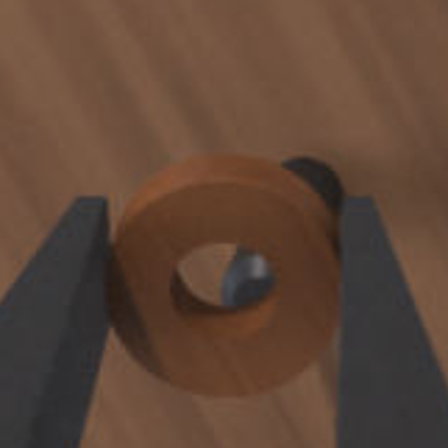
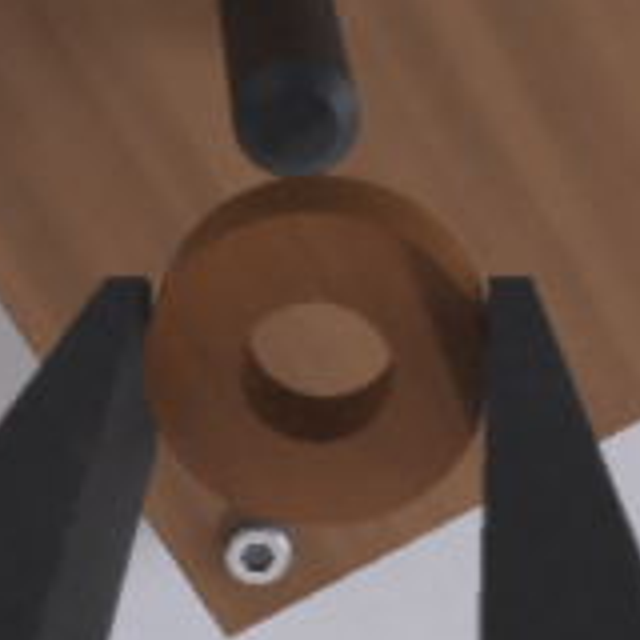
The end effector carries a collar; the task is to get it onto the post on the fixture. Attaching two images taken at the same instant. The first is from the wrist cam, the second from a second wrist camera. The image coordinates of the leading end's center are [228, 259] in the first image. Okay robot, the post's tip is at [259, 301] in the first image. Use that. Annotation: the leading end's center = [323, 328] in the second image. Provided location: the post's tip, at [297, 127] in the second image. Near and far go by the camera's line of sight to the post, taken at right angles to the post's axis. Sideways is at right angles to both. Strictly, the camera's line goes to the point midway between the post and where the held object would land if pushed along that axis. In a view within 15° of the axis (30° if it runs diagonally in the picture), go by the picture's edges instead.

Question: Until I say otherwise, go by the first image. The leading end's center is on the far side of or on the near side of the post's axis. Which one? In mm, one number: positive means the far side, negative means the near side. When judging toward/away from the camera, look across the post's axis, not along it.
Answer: -7

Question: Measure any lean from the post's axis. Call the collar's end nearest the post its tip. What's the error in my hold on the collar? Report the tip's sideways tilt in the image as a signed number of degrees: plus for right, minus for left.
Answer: -7°

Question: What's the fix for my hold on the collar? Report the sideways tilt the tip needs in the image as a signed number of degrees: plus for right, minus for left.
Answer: 7°
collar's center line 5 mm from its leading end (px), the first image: [224, 286]
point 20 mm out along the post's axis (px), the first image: [211, 414]
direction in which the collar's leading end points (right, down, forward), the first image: [0.00, -0.39, 0.92]
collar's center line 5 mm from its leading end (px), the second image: [317, 366]
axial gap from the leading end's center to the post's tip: 10 mm
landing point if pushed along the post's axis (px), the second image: [311, 260]
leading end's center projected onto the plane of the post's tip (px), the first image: [250, 212]

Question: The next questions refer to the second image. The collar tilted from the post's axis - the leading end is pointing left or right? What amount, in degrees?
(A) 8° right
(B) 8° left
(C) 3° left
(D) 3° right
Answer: A

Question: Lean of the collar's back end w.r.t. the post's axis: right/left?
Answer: left
